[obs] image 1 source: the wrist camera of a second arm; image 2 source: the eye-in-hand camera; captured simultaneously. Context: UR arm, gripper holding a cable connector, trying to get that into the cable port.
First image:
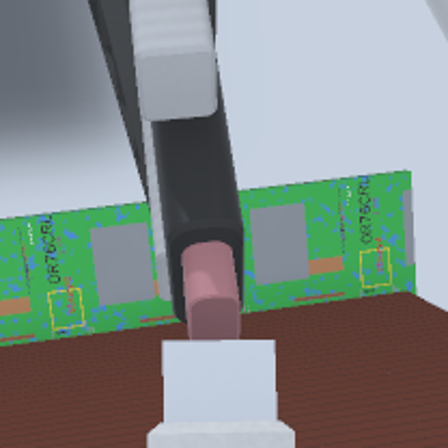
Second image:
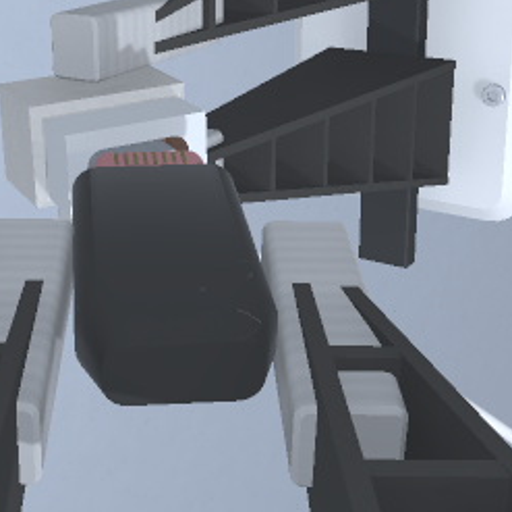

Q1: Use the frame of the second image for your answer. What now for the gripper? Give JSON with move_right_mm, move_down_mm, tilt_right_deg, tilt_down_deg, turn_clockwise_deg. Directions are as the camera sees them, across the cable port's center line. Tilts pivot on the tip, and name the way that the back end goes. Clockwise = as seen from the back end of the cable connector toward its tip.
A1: {"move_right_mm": 0.0, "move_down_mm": 0.0, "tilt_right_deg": 20, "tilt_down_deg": -6, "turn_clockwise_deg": -1}
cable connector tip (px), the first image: (215, 333)
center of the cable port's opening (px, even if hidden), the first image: (215, 359)
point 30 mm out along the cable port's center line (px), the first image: (209, 86)
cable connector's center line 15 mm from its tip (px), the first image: (199, 219)
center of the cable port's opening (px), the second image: (139, 164)
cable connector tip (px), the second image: (148, 170)
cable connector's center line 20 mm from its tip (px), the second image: (162, 247)
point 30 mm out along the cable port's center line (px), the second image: (258, 247)
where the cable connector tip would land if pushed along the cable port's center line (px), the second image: (139, 164)
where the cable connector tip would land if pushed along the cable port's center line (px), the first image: (215, 359)
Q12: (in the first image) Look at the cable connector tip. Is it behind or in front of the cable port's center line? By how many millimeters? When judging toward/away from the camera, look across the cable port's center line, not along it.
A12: 0.0 mm
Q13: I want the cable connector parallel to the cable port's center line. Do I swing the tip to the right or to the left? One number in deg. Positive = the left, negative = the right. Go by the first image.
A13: +6
